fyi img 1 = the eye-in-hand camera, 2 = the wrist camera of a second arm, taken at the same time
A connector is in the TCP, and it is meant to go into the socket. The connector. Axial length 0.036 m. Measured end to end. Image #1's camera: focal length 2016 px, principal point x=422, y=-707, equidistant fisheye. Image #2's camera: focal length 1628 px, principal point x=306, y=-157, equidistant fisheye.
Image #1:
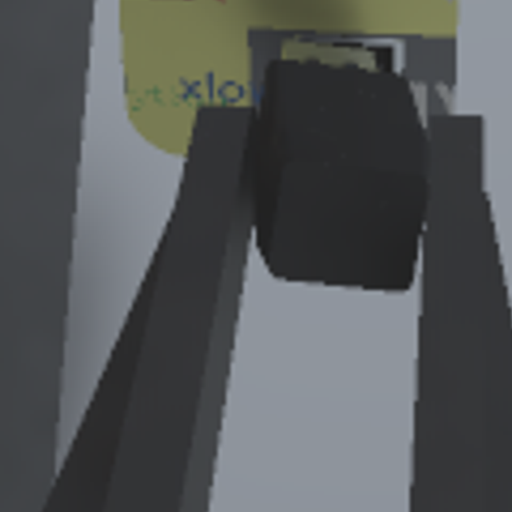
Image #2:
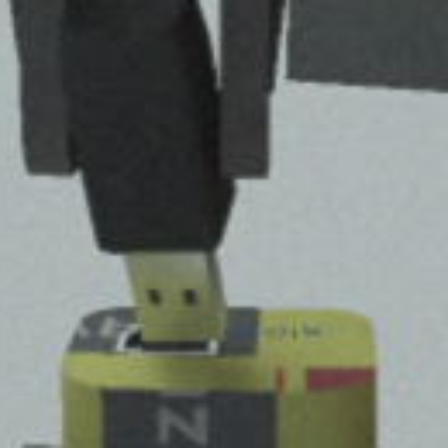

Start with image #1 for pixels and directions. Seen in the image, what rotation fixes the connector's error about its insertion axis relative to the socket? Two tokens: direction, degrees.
anticlockwise 8
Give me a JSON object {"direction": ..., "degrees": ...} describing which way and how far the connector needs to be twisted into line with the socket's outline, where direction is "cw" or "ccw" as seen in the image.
{"direction": "ccw", "degrees": 8}
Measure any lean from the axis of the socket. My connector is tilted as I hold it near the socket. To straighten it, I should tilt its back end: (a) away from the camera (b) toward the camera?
a
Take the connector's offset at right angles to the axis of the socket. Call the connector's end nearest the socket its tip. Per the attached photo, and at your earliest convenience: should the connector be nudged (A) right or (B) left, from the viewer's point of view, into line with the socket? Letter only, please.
A
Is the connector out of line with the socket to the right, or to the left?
left
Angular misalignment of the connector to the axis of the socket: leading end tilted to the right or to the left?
Left
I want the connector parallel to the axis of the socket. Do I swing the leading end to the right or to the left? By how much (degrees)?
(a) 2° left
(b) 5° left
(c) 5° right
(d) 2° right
c
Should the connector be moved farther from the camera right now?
Yes
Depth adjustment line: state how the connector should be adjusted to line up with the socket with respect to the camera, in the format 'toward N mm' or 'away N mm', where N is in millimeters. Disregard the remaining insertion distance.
away 0.9 mm
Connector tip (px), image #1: x=322, y=81
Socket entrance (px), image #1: x=347, y=77
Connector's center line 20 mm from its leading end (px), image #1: x=335, y=155
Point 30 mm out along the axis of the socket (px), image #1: x=324, y=294
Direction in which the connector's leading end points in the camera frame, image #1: [-0.10, 0.08, 0.99]
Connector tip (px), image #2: x=188, y=320
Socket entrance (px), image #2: x=168, y=338
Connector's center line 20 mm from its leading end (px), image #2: x=155, y=153
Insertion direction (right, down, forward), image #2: [0.00, 1.00, 0.03]
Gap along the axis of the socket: 2.4 mm
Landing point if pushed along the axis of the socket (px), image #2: x=189, y=342
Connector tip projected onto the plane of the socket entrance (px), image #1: x=324, y=66
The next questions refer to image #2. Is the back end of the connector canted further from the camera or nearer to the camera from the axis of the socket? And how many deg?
18° nearer
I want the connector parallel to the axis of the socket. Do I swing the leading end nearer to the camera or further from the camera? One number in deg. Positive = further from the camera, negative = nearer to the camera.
-18
